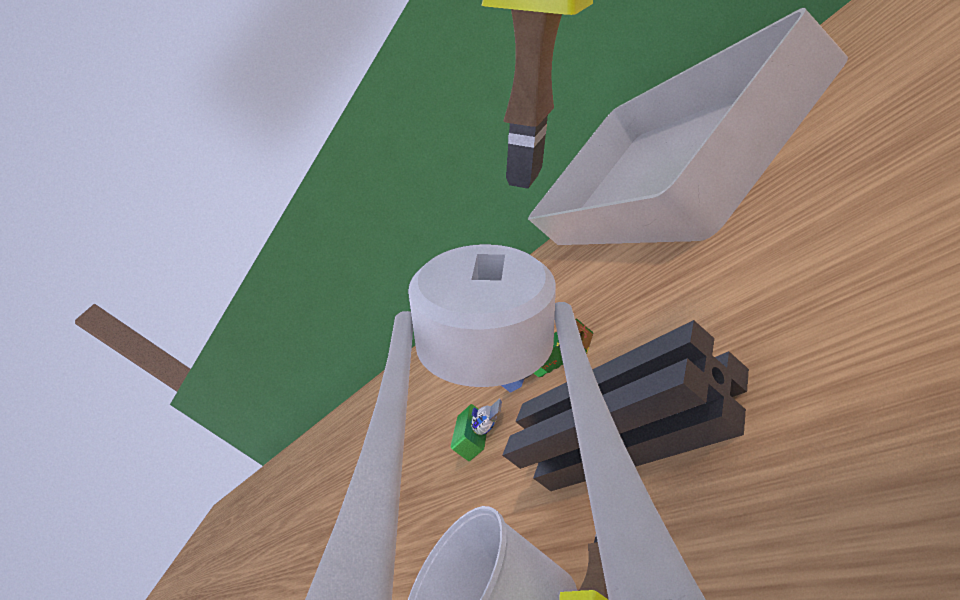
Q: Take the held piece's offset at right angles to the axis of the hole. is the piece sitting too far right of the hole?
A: yes
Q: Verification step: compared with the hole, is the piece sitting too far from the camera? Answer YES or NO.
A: YES
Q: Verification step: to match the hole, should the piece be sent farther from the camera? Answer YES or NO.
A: NO
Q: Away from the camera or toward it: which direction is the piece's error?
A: Away from the camera.
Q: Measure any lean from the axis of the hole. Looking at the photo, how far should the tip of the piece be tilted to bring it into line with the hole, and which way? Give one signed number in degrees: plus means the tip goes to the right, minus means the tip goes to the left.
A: 4.8°
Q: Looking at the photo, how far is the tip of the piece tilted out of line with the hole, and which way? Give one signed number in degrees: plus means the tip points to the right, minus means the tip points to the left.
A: -4.8°
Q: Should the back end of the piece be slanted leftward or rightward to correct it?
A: It should be slanted leftward.
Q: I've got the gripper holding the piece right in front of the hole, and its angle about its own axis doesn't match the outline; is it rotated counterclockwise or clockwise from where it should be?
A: It's rotated 13.6° clockwise from where it should be.
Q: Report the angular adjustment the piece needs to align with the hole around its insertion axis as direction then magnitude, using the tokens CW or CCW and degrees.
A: CCW 13.6
